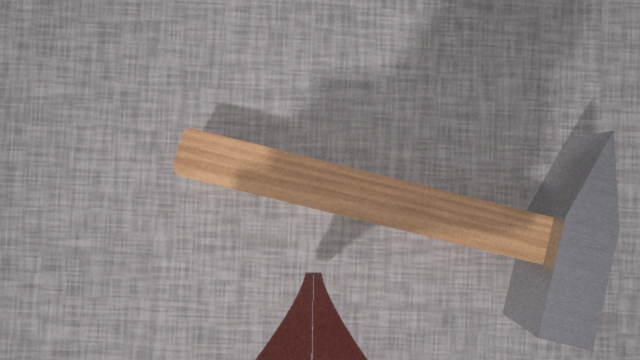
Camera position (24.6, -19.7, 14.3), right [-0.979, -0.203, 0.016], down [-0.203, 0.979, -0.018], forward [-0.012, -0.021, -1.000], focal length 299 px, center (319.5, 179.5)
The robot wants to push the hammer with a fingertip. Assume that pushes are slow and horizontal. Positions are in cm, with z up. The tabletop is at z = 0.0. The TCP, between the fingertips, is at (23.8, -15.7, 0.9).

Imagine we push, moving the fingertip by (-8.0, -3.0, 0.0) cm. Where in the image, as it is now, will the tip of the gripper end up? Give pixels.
(500, 246)

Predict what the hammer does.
It slides, and turns clockwise by about 5° (seen from above).

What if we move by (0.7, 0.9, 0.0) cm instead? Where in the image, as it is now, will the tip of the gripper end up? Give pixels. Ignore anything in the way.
(293, 293)

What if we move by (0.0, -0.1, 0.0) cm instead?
(313, 273)

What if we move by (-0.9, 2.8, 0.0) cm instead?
(319, 342)
